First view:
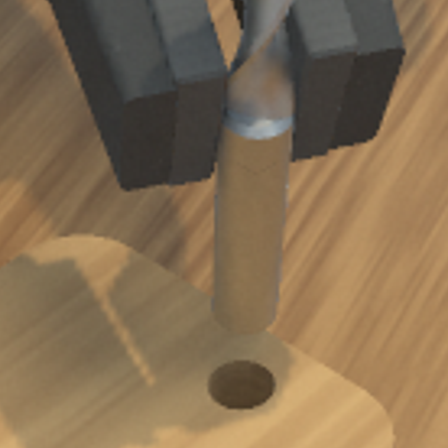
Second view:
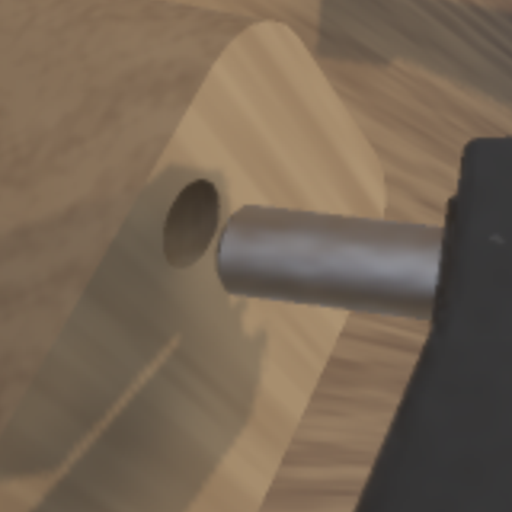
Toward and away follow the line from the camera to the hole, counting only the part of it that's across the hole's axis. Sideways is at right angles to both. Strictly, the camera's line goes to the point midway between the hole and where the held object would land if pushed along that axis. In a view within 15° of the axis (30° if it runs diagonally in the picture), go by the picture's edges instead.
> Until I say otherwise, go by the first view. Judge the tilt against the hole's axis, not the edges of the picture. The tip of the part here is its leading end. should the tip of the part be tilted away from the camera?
no
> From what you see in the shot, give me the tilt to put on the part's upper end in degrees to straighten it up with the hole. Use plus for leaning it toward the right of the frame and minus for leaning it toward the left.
-4°
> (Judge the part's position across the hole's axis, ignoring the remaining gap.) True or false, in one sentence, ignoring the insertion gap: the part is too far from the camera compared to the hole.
True, it is too far from the camera.
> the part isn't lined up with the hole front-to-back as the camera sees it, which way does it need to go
forward, toward the camera
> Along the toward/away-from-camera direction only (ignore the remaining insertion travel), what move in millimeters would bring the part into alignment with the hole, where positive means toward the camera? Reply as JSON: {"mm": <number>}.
{"mm": 4.8}
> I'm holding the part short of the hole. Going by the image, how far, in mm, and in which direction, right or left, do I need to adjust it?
0.8 mm, left
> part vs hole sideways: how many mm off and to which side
0.8 mm, right
